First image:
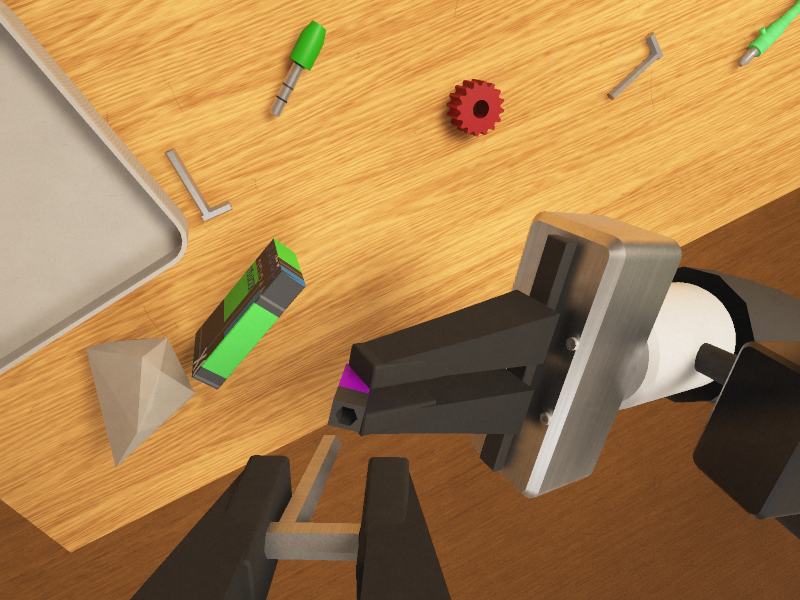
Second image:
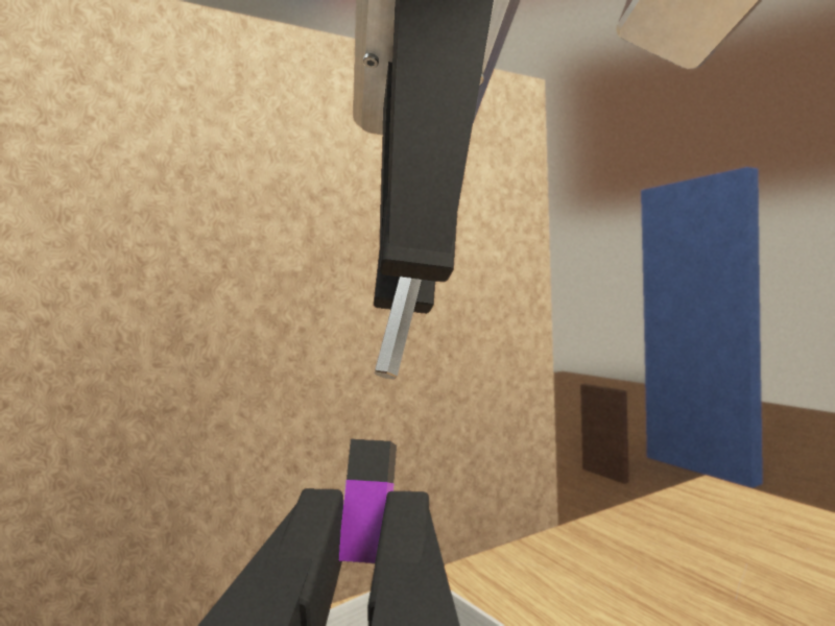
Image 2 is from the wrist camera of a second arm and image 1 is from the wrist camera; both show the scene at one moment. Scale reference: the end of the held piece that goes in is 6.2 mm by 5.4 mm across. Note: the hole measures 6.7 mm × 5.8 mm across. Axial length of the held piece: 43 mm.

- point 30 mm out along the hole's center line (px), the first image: [326, 484]
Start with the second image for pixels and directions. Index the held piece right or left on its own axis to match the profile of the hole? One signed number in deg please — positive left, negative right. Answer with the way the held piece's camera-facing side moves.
17
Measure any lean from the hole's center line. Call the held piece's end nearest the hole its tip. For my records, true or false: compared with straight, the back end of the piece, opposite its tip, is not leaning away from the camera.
False
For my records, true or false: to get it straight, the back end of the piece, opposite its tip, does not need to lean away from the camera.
True
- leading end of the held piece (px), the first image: [330, 443]
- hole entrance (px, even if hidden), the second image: [374, 442]
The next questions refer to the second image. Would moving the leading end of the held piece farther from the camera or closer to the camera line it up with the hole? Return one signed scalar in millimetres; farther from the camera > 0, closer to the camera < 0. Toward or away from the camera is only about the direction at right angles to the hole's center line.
-1.7
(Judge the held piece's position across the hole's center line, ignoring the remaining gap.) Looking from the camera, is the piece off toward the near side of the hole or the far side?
Far side
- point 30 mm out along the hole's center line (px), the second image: [385, 315]
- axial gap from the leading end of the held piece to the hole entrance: 15.5 mm
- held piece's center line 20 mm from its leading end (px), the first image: [312, 483]
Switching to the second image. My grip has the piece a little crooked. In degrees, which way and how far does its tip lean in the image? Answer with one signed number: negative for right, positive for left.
9°
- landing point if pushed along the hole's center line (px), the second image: [379, 443]
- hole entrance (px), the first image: [346, 416]
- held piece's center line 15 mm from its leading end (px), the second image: [400, 318]
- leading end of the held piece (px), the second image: [385, 375]
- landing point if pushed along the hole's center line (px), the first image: [340, 412]
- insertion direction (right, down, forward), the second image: [-0.06, 0.94, -0.33]
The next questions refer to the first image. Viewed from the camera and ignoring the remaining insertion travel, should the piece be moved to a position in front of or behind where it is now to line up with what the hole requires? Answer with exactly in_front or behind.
behind
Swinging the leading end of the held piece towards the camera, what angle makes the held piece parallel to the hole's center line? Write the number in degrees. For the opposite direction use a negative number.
9
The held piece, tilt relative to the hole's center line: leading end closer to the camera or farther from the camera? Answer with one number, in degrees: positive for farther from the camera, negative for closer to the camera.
9
